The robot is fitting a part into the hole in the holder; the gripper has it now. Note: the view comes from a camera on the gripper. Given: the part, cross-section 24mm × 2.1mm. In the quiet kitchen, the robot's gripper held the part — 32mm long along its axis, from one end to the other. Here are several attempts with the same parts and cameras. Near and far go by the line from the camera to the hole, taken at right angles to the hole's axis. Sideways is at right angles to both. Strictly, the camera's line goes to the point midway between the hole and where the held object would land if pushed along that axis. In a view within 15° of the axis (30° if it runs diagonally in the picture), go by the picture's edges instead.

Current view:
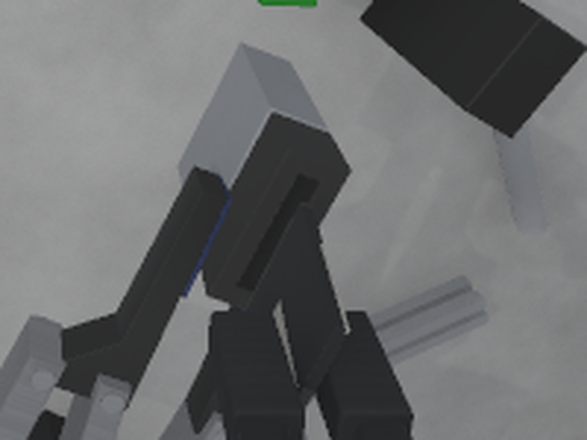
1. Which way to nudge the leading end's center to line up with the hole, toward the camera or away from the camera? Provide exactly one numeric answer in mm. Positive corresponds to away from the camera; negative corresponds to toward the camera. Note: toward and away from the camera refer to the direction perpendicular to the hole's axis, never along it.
1.4
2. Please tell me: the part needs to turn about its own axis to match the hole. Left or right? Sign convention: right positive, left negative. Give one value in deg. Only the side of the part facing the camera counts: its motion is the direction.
2
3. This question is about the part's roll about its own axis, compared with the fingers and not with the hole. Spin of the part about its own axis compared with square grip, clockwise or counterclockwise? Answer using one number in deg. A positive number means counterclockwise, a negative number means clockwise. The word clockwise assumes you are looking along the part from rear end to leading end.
-20
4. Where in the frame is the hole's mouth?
(277, 236)

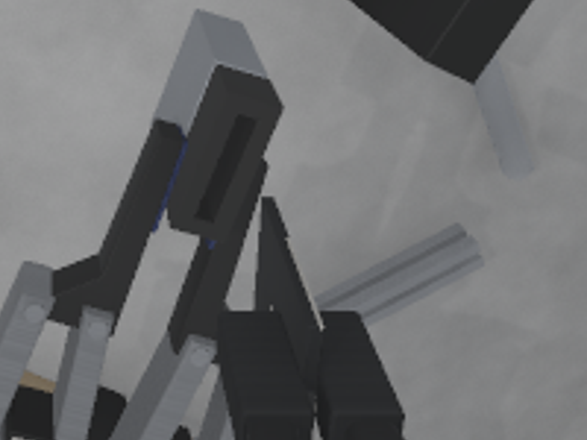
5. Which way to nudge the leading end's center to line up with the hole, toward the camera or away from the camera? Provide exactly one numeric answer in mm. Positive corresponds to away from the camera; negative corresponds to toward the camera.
2.4
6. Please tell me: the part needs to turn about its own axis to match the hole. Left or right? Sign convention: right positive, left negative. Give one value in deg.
18
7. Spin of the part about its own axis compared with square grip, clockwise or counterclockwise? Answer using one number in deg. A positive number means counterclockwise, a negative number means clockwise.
0
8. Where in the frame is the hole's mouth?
(225, 170)

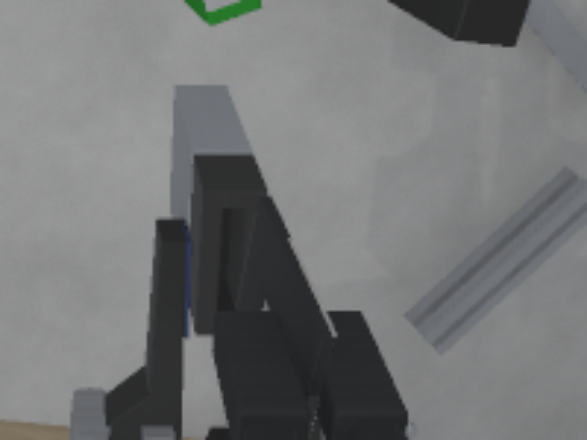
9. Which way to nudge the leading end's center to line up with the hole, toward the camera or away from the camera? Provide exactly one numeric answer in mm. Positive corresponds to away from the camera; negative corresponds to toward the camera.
16.3
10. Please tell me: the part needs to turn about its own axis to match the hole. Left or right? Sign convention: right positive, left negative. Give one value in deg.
-6
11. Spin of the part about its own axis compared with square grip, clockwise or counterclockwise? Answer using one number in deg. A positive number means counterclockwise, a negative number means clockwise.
-6
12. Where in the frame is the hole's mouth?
(231, 266)

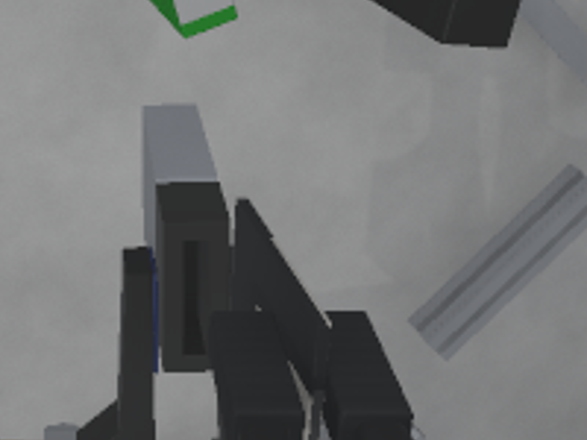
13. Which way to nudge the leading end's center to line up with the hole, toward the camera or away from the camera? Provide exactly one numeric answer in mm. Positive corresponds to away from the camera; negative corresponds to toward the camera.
15.0
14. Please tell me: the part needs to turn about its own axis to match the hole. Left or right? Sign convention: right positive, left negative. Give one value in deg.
-2
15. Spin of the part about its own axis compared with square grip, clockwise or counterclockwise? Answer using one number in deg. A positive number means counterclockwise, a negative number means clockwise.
0
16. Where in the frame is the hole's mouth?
(196, 300)

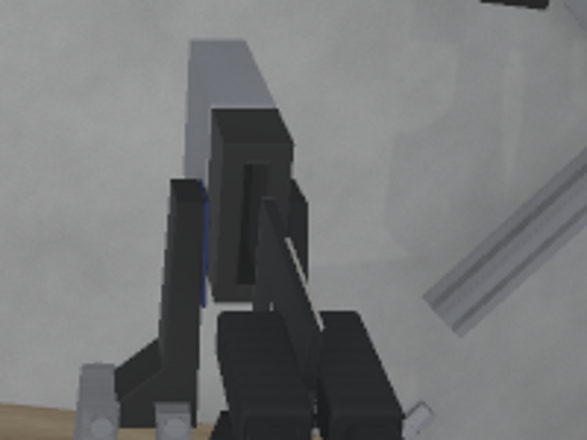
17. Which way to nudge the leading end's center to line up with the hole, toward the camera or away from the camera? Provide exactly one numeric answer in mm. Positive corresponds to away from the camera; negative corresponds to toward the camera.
0.0
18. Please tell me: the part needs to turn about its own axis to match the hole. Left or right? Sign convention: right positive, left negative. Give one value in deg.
0
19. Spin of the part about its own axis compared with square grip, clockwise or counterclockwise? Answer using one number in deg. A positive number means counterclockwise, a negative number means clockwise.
0
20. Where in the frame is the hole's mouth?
(253, 227)

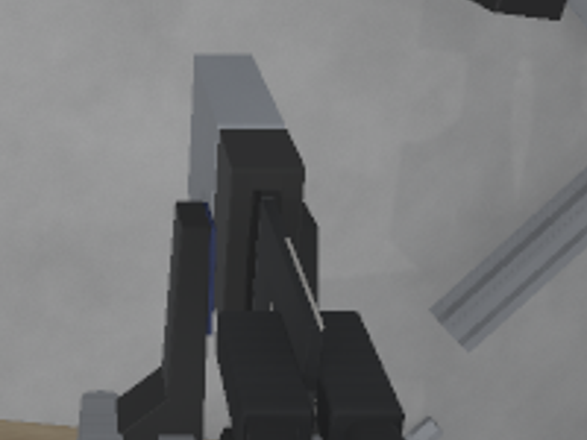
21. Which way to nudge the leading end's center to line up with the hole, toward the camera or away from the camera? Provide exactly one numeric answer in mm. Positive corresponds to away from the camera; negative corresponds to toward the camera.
0.2
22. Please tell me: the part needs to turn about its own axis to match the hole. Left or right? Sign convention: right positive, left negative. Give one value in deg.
0
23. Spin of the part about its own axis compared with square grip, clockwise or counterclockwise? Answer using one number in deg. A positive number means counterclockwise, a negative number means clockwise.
0
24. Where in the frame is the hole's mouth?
(262, 255)

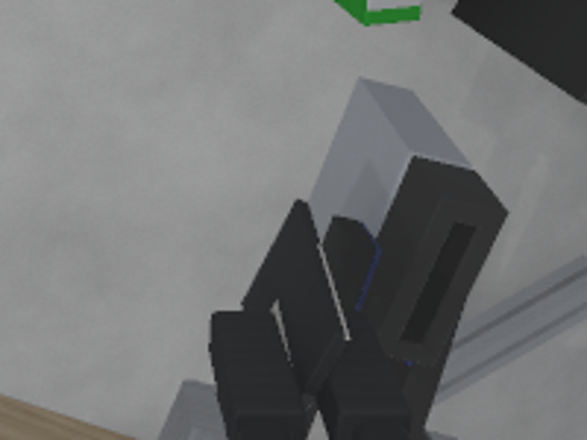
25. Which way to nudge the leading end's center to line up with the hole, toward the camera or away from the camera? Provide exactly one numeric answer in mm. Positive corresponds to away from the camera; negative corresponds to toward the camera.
20.2
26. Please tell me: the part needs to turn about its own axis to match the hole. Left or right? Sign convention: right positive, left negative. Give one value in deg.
-5
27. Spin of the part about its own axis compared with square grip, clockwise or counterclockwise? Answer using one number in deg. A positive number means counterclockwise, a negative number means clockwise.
-19
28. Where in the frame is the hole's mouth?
(438, 286)

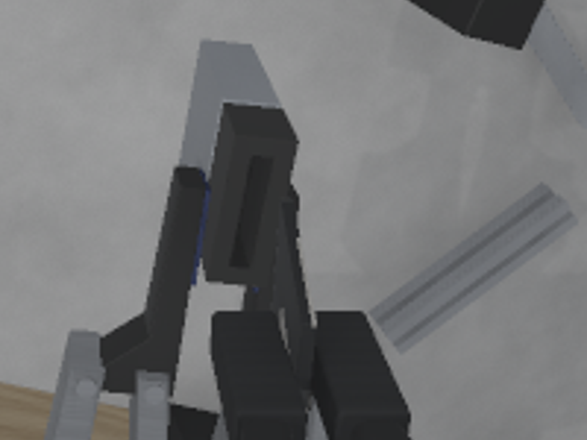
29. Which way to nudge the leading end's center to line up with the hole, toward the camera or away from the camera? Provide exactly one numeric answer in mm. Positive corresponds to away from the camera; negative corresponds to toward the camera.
5.2
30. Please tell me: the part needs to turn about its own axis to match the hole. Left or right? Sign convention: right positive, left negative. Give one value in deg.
7
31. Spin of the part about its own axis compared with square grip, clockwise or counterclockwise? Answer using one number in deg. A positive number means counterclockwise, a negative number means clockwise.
0
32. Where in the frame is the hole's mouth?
(251, 214)
